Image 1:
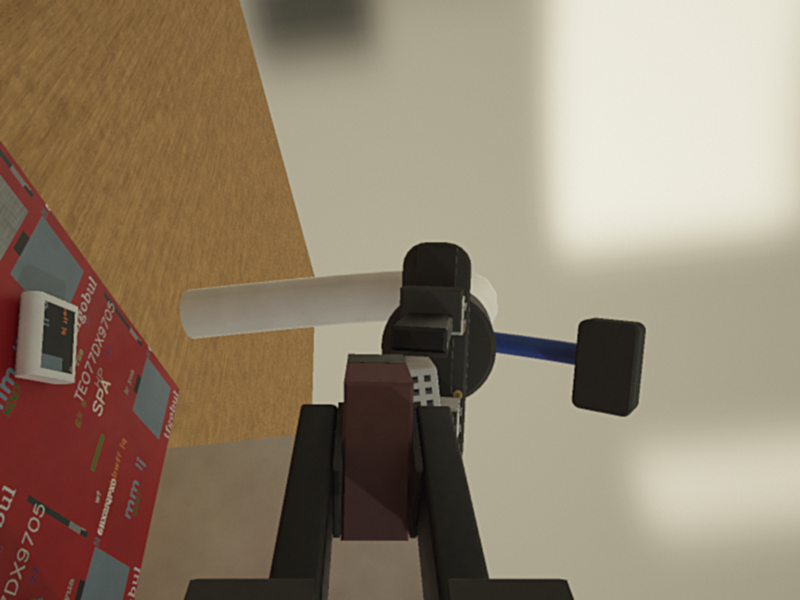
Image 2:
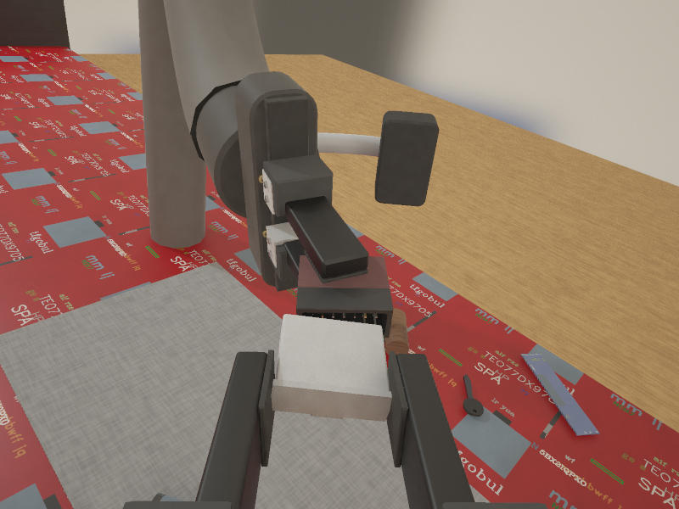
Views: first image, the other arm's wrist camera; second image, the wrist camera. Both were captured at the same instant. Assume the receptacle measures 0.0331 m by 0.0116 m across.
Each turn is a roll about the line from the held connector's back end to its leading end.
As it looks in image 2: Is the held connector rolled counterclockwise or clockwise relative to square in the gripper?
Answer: Clockwise

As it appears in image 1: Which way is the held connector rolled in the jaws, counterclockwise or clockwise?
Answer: Counterclockwise

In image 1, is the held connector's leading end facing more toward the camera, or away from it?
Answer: Toward
